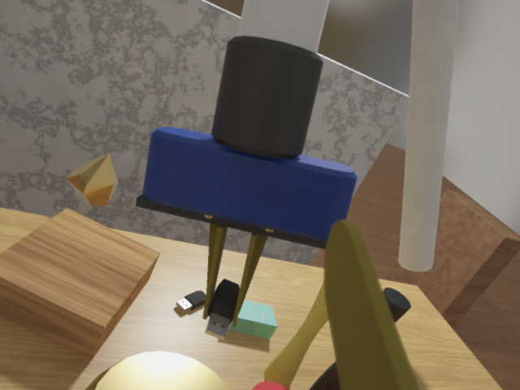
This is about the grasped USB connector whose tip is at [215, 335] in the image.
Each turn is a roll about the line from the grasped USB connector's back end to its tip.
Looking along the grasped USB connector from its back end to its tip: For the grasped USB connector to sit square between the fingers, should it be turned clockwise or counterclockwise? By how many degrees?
15° clockwise
